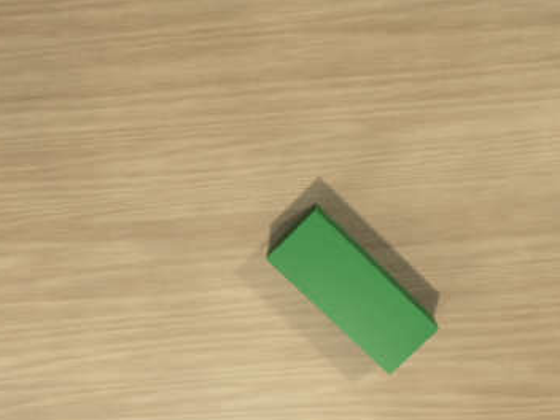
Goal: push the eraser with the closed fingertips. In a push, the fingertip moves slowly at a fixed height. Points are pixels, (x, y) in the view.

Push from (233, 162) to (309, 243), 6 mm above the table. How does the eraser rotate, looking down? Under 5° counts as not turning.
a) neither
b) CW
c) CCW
a
